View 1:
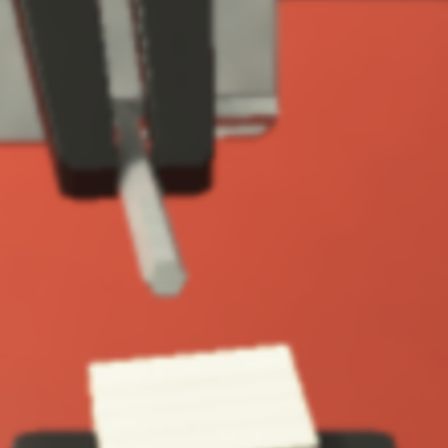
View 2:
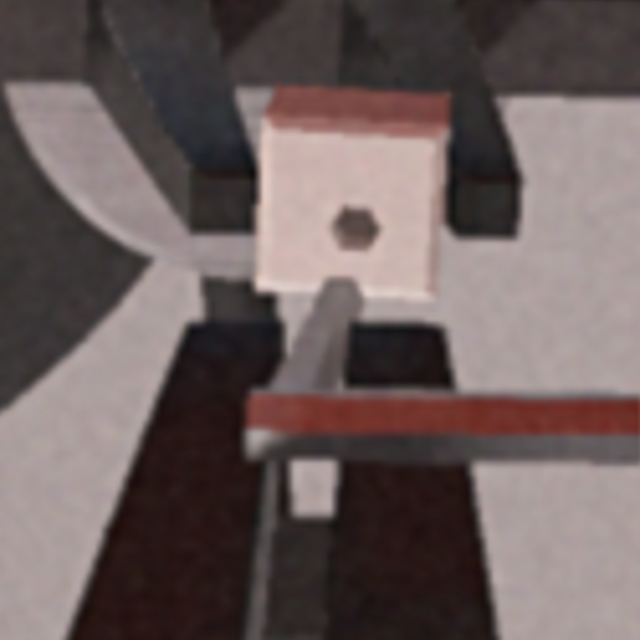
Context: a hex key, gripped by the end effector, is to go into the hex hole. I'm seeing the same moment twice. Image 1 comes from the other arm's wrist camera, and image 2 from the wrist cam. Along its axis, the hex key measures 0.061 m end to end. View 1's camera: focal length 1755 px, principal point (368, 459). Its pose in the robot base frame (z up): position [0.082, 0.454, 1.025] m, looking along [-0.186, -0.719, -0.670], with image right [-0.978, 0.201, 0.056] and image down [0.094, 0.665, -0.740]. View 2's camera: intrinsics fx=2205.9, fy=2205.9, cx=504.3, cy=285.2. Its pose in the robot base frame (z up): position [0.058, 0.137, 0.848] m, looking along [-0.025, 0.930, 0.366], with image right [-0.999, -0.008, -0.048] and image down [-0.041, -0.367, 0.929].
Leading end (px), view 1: (166, 280)
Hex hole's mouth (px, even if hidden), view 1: (197, 411)
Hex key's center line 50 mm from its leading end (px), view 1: (124, 134)
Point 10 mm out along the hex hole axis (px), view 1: (183, 351)
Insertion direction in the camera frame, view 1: [0.21, 0.59, -0.78]
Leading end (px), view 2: (340, 298)
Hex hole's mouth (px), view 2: (355, 229)
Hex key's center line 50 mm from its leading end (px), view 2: (300, 398)
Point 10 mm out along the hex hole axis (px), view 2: (349, 256)
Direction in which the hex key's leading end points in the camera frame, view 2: [-0.02, -0.12, 0.99]
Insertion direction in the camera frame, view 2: [-0.01, -0.27, 0.96]
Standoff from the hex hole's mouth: 23 mm
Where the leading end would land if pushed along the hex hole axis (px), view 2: (354, 229)
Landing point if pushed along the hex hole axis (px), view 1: (196, 411)
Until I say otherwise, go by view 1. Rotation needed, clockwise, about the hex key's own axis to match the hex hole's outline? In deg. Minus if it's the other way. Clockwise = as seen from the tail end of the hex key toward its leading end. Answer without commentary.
3
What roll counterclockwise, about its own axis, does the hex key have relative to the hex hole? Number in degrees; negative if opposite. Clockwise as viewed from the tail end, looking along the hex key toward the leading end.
3
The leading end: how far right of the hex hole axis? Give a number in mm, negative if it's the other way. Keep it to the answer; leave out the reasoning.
0
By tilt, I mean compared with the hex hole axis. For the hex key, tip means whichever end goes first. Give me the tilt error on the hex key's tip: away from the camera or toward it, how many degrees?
Toward the camera, 9°
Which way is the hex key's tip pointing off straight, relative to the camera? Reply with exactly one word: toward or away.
toward
